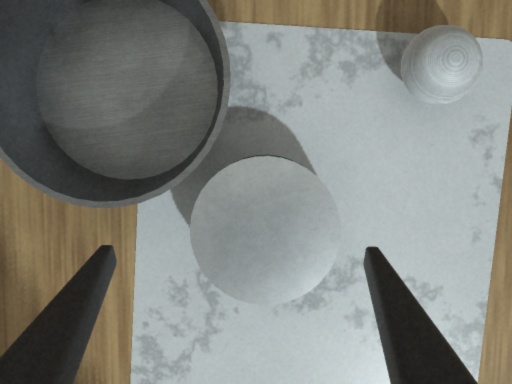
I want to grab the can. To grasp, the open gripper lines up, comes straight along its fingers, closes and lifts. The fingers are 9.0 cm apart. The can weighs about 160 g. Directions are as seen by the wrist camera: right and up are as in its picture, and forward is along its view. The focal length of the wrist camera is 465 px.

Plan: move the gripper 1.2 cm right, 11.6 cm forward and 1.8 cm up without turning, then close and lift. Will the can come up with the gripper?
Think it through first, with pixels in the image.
Open fingertips: (192, 199) and (339, 199)
Their height above the table: 1.1 cm
Way in: clear.
The fingers overlap it by 3.1 cm from their tips.
Width at the pads: 8.4 cm
Once gripped, the pads press on it head-on.
Weight: about 160 g
Center of mass: (265, 226)
The pads can hold that.
Answer: Yes
